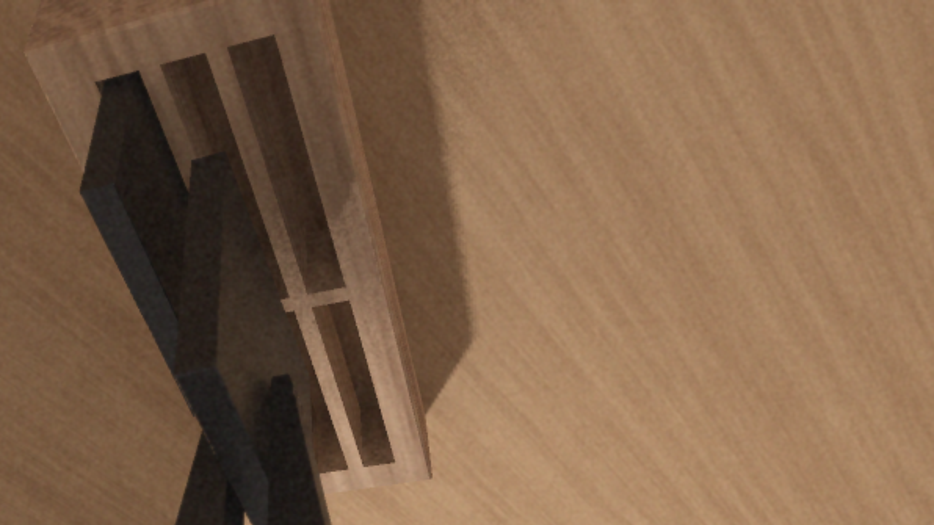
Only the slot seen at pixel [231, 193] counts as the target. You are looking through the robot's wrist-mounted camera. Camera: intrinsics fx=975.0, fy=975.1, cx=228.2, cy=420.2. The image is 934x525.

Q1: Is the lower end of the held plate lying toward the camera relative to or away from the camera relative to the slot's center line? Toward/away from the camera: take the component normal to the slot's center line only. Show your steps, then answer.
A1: Leading end at [256, 279], slot at [231, 193]
Gap along the axis ≈ 13.9 mm
Pushed straight in, it lands at [258, 222]
Its miss has a component of 27.0 px away from the camera
Scale that way ≈ 5.01 px/mm
Offset = 27.0 / 5.01 = 5.4 mm
=> Away

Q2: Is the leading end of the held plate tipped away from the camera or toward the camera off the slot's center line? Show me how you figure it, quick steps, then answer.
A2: Leading end at [256, 279]
30 mm back along its center line: [256, 424]
If it were straight, that would be at [251, 428]
The difference has a component of 4.3 px toward the camera
At about 4.76 px/mm, that's 4.3 / 4.76 = 0.9 mm
Its rear end leans asin(0.9 / 30) = 2° that way, so its leading end points away from the camera
=> Away

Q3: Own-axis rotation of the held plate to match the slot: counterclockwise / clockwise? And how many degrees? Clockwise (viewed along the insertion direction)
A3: Clockwise, 1 degree
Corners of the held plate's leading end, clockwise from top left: [191, 159], [225, 150], [309, 376], [281, 382]
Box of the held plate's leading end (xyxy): [191, 150, 309, 382]
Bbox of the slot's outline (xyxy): [159, 52, 289, 305]
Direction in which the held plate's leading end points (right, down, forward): [0.02, -0.75, 0.67]
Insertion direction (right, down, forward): [0.04, -0.76, 0.64]
